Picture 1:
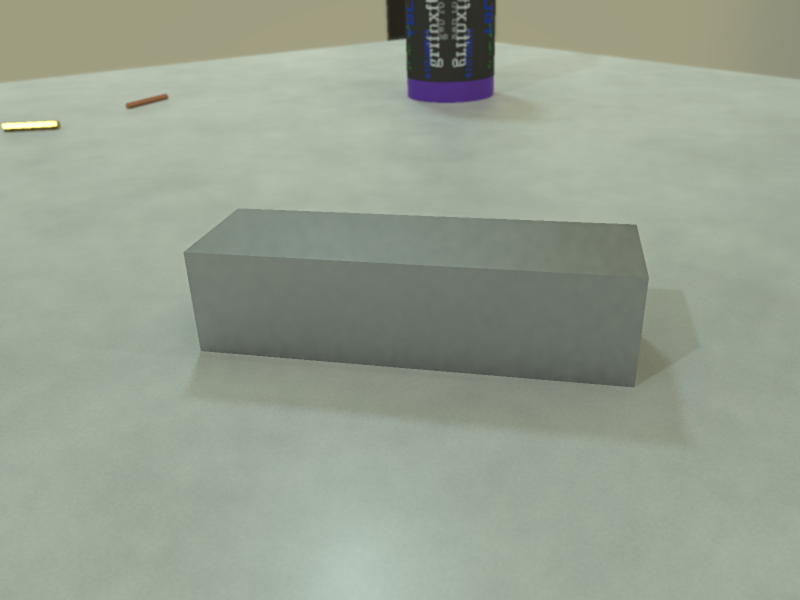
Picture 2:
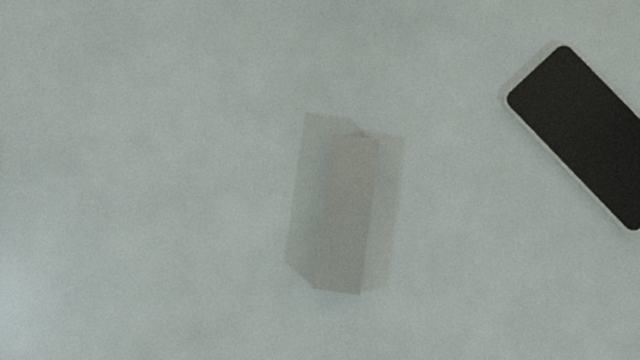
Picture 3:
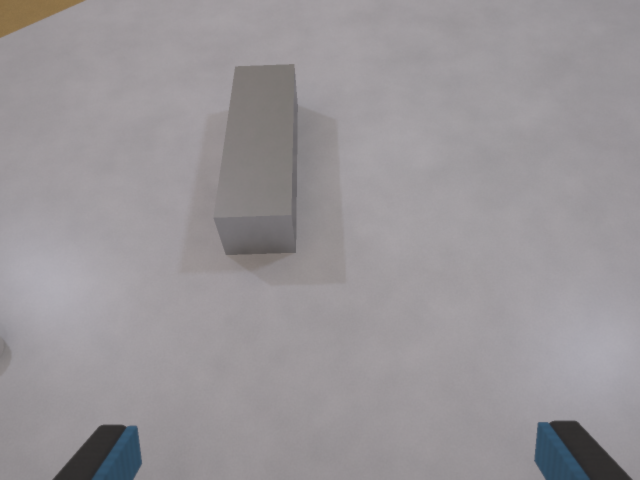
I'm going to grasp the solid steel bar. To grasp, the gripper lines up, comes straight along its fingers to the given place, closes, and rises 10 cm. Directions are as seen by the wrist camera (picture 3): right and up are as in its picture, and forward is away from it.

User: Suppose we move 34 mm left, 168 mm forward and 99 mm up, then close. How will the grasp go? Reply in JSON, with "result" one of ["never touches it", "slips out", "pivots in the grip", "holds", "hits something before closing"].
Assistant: {"result": "holds"}

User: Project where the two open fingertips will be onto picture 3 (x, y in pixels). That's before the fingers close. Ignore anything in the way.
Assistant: [191, 141] and [339, 138]

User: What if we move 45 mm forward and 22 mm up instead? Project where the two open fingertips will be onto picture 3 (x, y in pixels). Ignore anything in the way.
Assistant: [195, 311] and [468, 307]

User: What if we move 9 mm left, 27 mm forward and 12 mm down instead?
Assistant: [145, 445] and [457, 442]

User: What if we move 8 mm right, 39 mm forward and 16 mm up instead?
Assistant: [215, 334] and [501, 330]

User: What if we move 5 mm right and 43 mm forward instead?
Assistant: [210, 383] and [487, 380]

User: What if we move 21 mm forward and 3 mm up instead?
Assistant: [173, 397] and [498, 394]
